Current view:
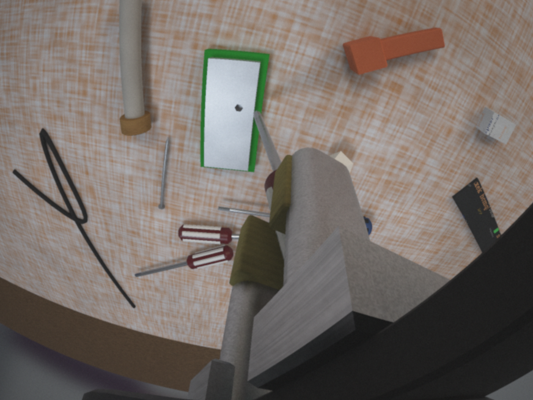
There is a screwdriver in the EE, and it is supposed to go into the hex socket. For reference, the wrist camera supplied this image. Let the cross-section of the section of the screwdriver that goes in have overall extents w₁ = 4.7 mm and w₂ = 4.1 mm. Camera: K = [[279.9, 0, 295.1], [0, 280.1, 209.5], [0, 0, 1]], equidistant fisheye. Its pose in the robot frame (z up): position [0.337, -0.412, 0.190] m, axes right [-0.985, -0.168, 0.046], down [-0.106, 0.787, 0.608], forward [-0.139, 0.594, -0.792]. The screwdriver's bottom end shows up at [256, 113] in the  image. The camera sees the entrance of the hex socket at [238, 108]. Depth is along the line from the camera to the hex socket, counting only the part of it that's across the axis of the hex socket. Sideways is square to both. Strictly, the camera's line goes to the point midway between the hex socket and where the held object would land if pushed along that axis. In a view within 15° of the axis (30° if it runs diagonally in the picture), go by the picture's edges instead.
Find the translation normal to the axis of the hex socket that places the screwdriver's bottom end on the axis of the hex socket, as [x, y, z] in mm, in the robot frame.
[12.4, 0.0, 0.0]
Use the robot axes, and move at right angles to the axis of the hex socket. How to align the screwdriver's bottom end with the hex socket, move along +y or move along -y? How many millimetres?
0.0 mm
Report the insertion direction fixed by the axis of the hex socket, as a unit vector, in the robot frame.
[0.00, 0.00, -1.00]
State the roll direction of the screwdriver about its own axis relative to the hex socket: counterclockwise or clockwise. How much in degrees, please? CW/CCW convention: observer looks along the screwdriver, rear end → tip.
Hard to tell from this view: probably between 33° clockwise and 1° counterclockwise. A closer look or another angle would help.
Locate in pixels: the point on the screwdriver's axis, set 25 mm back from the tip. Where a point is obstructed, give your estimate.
[262, 128]
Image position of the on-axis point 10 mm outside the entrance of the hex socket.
[236, 112]
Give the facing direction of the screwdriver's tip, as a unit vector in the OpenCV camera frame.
[-0.24, -0.61, 0.75]
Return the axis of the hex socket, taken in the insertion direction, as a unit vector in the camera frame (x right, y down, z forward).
[-0.05, -0.61, 0.79]
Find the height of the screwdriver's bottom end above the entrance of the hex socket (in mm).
8.2
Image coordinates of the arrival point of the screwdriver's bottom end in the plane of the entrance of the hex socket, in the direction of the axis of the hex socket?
[257, 110]
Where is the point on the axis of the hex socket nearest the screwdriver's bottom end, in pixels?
[237, 111]
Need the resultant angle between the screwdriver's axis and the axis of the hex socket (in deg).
11
